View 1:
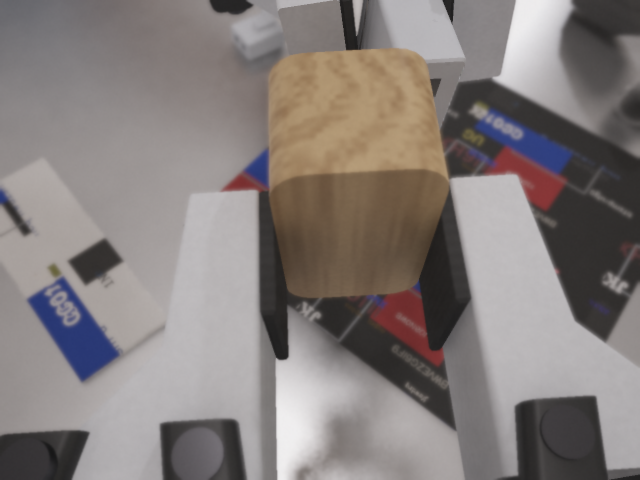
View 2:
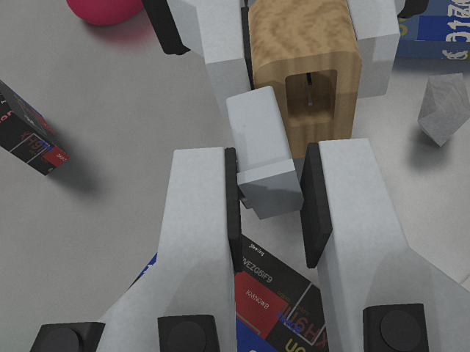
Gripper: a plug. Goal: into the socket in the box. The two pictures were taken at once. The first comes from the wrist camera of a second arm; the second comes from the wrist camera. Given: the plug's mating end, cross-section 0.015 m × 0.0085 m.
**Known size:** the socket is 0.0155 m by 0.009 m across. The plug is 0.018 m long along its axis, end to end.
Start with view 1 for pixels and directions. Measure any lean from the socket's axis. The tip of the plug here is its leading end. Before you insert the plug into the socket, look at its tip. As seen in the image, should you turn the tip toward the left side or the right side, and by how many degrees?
The left side, 6 degrees
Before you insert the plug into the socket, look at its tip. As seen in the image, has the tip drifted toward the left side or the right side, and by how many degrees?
The right side, 6 degrees
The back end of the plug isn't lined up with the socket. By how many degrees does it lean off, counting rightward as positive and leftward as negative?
-6°
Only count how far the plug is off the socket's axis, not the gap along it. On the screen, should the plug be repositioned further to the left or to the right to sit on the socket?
It should be repositioned further to the left.
